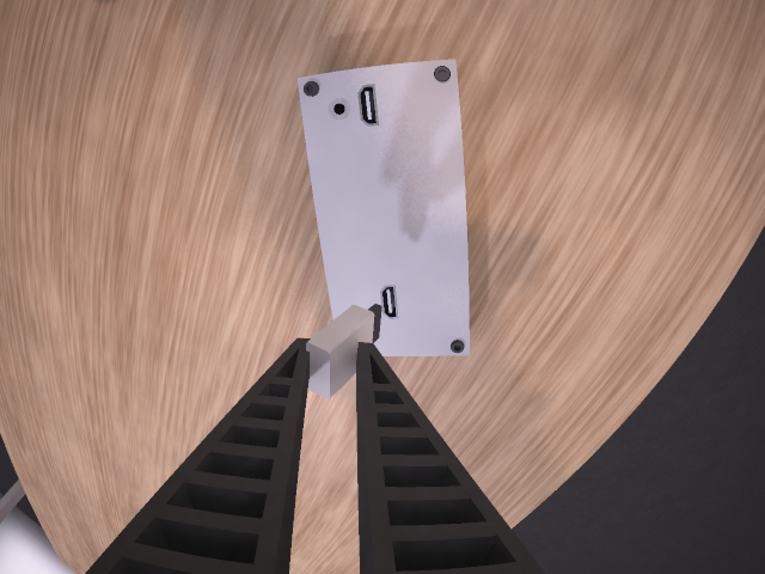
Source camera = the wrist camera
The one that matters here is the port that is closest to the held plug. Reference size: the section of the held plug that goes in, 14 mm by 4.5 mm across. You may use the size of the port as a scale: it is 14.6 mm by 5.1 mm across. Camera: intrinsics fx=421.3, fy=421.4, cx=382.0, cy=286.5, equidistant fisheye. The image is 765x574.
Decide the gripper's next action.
Swing the held plug's rear end 19 deg to the right and 9 deg toward the viewer, pivoting on its tip. Roll it 12 deg anticlockwise, as seen from its rear end. Move the held plug 2.9 mm to the right and 8.2 mm away from the viewer. Then slide it straight in.
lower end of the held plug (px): [375, 319]
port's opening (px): [389, 302]
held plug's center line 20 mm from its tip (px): [344, 347]
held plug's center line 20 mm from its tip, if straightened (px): [365, 349]
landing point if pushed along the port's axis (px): [388, 284]
